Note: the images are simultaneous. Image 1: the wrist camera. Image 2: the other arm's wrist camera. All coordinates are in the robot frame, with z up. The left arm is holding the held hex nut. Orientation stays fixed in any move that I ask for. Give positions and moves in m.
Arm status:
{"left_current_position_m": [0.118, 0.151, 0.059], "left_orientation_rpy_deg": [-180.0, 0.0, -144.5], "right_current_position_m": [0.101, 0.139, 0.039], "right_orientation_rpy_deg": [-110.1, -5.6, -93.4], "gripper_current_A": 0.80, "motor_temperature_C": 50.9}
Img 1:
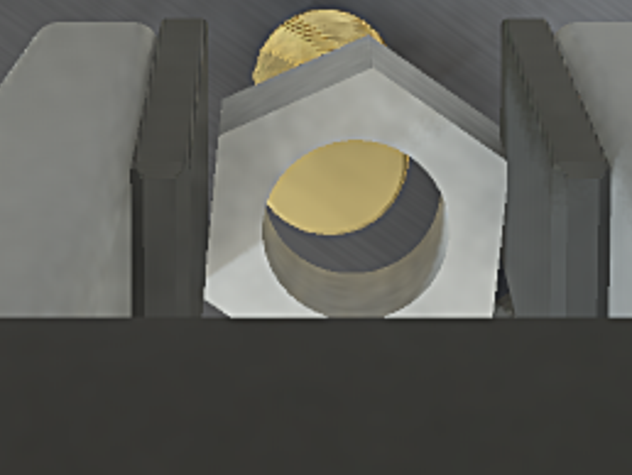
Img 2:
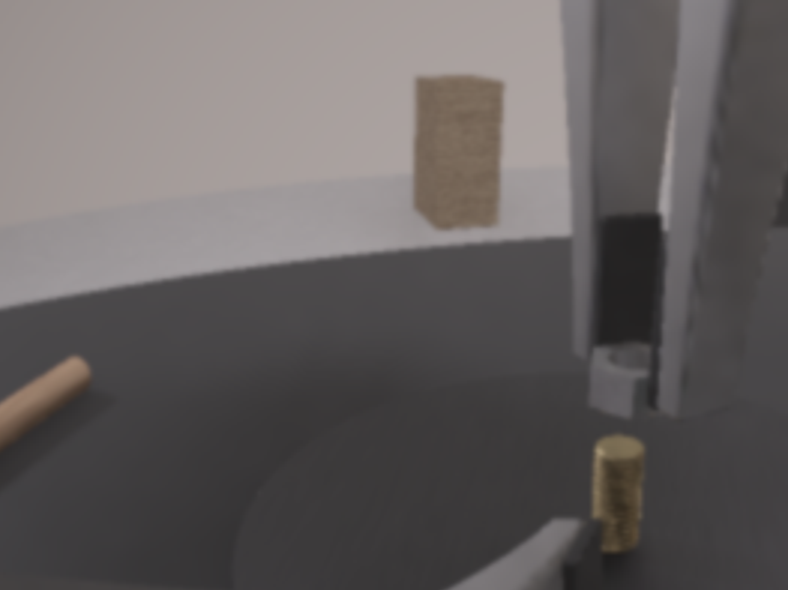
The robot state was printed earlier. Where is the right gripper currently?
[0.101, 0.139, 0.039]
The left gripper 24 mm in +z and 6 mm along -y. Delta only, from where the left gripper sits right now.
[0.000, -0.006, 0.024]
